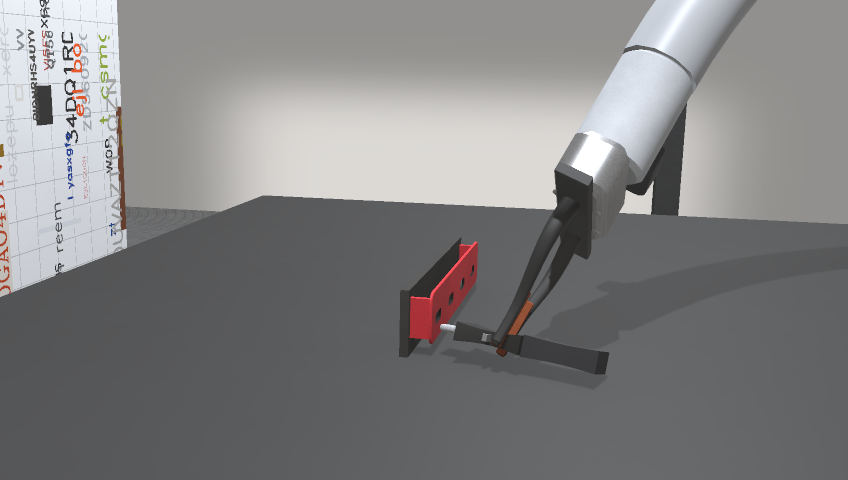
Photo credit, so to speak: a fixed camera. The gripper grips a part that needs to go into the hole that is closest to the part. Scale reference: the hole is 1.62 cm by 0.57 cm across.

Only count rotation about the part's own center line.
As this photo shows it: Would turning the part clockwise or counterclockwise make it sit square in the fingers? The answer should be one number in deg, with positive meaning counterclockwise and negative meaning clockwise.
-13
